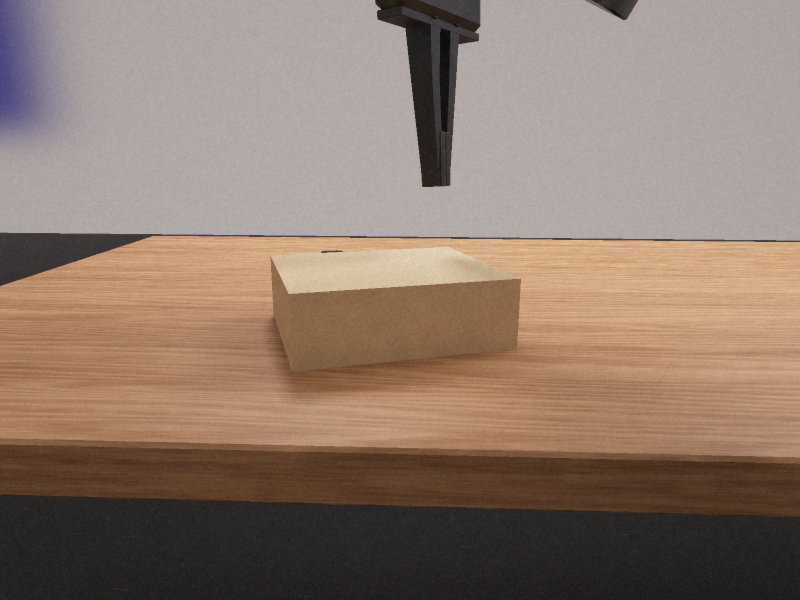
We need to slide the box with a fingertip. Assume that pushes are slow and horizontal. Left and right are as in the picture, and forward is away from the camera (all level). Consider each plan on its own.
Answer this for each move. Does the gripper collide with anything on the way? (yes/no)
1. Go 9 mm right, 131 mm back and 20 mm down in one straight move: no
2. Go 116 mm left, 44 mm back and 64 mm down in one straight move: yes
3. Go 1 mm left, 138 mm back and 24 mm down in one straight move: no
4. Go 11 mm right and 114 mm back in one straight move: no
